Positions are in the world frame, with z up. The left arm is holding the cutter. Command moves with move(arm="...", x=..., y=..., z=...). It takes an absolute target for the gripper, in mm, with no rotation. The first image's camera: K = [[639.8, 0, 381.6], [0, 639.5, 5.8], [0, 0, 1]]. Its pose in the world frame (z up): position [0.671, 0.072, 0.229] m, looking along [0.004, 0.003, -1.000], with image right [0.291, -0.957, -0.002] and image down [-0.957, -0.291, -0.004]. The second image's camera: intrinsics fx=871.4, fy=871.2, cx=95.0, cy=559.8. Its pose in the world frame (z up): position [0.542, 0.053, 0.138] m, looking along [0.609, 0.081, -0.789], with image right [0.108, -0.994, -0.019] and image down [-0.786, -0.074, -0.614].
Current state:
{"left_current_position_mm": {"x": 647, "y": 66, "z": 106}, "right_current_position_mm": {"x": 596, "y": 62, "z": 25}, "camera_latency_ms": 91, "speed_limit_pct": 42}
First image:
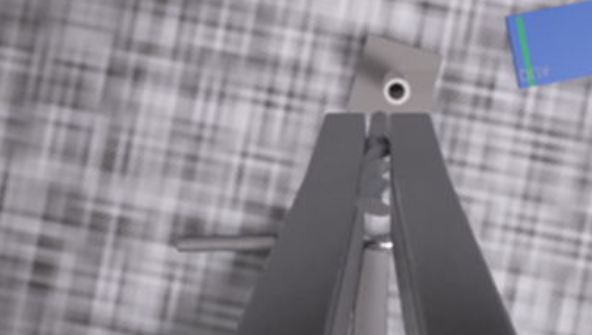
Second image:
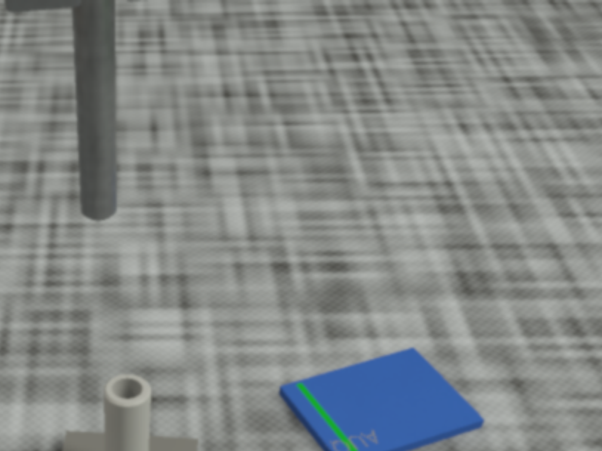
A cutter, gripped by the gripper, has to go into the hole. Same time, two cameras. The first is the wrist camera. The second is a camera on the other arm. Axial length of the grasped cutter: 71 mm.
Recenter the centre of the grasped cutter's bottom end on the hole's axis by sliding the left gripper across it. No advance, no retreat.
move(arm="left", x=651, y=62, z=106)

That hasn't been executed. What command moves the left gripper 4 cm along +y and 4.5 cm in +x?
move(arm="left", x=692, y=106, z=106)

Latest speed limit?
42%
